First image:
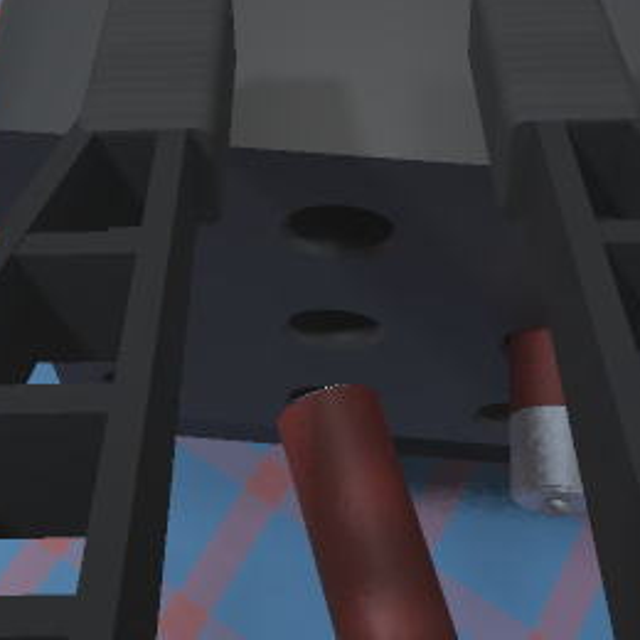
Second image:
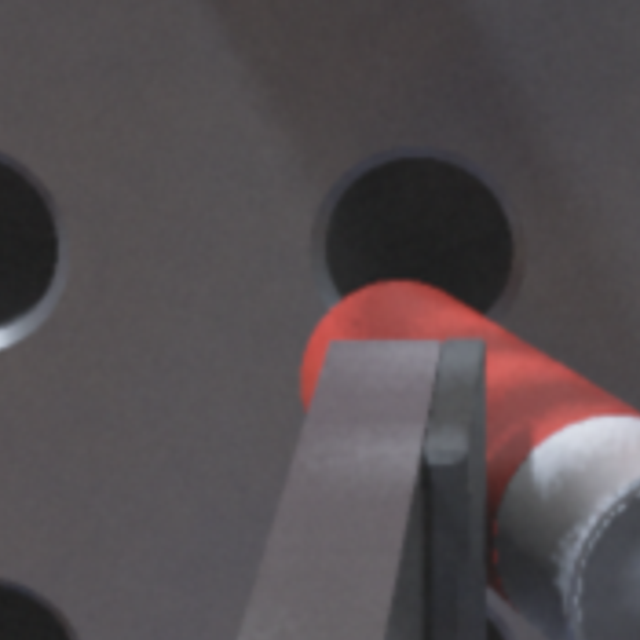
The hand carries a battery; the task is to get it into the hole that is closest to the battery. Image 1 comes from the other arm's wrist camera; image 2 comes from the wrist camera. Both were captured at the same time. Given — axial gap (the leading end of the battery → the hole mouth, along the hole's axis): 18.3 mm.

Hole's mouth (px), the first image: (340, 233)
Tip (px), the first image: (326, 406)
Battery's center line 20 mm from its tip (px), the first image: (388, 610)
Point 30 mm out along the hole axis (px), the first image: (319, 522)
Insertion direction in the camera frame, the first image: [0.08, -0.82, 0.57]
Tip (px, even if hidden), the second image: (393, 375)
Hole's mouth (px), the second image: (418, 252)
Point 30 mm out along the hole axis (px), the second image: (377, 398)
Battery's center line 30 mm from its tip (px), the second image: (574, 509)
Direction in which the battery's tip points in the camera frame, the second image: [-0.32, -0.21, 0.92]
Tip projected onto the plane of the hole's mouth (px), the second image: (416, 289)
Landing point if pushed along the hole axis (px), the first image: (338, 242)

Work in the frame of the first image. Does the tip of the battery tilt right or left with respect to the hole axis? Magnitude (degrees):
Left, 20°

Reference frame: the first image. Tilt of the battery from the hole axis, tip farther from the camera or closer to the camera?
Farther

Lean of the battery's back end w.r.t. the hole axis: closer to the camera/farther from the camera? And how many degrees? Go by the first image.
Closer, 4°

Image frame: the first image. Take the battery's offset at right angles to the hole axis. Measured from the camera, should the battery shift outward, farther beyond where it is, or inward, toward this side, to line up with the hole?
Inward

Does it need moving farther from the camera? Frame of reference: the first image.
No.
